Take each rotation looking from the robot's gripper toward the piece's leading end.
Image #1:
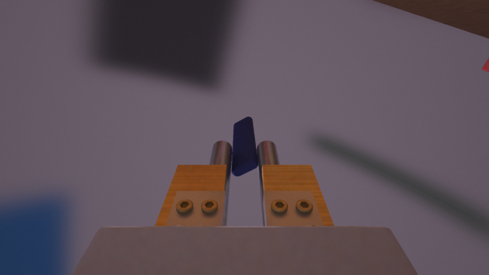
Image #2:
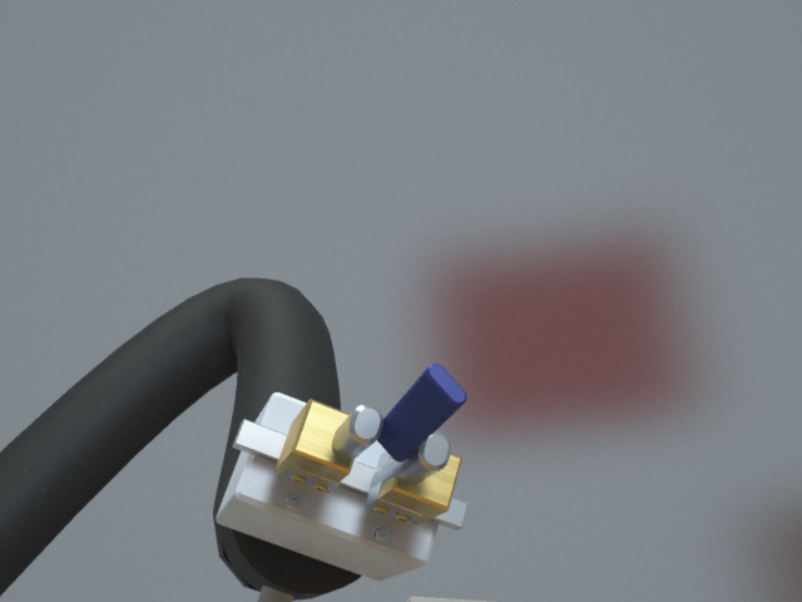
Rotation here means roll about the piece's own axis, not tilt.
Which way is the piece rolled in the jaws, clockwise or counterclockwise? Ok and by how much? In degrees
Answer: 30° counterclockwise
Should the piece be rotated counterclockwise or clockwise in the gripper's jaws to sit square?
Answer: Clockwise
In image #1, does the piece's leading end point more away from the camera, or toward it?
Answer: Away
